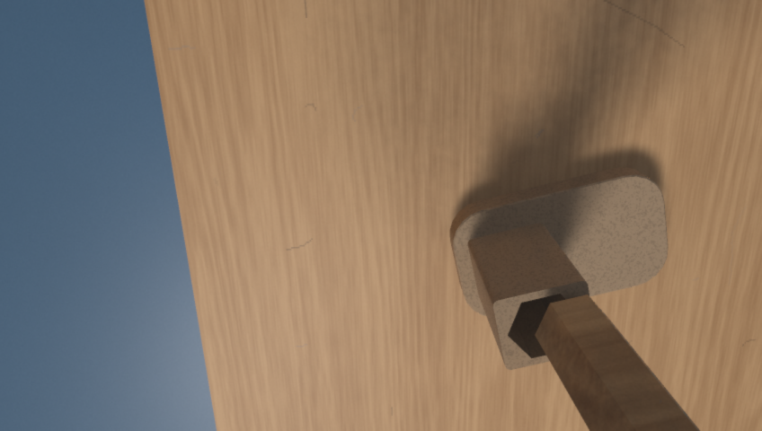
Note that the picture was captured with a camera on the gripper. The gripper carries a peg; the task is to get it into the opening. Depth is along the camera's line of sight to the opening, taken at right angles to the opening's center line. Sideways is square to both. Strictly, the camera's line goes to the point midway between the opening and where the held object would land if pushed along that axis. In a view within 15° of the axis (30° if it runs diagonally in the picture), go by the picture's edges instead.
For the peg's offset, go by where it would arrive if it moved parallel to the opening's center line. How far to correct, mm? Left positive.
6.1 mm
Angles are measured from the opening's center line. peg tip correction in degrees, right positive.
2
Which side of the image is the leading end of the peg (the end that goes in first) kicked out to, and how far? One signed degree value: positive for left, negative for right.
2°
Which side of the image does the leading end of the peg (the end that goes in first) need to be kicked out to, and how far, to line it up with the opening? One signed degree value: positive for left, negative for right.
-2°
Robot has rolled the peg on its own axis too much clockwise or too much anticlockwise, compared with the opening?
clockwise
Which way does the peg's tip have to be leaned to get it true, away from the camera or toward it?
Away
